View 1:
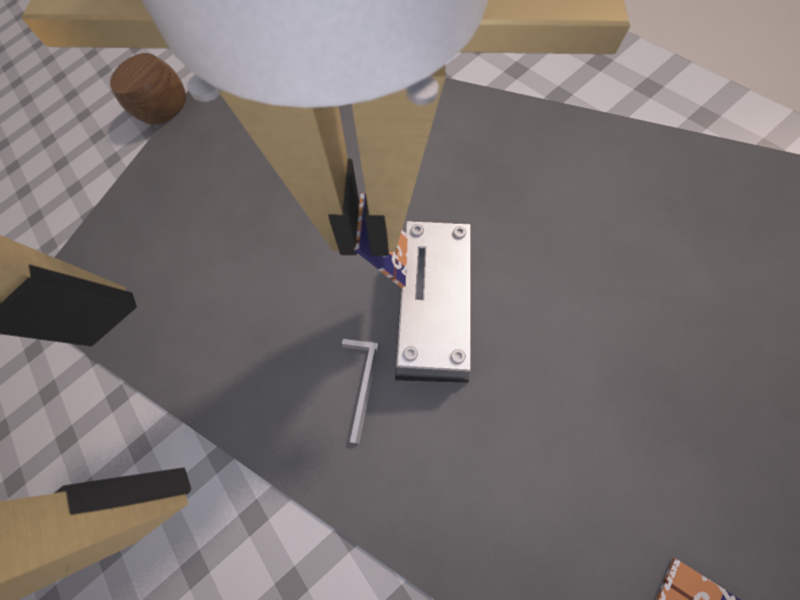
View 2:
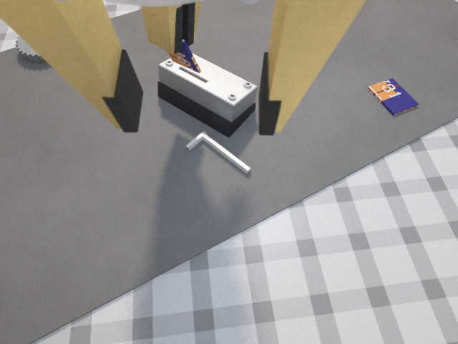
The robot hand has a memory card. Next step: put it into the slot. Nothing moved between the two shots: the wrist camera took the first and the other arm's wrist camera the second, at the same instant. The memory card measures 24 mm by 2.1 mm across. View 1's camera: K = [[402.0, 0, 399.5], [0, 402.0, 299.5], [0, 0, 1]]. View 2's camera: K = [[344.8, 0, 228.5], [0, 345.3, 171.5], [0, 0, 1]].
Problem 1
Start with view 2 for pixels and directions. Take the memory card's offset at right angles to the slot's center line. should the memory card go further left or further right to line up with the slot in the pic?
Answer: further right

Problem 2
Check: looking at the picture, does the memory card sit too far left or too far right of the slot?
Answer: Too far left

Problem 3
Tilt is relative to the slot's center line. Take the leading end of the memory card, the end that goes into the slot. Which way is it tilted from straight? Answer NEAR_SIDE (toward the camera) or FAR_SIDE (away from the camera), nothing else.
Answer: FAR_SIDE

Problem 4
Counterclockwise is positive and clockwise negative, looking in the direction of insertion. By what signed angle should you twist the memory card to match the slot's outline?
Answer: -2°

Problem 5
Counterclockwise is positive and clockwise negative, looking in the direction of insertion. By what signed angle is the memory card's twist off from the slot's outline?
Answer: +2°

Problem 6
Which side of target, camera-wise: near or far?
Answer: Near.

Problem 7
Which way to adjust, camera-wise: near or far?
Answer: Far.

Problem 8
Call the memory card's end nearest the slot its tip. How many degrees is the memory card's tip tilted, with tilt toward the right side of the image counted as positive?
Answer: 20°
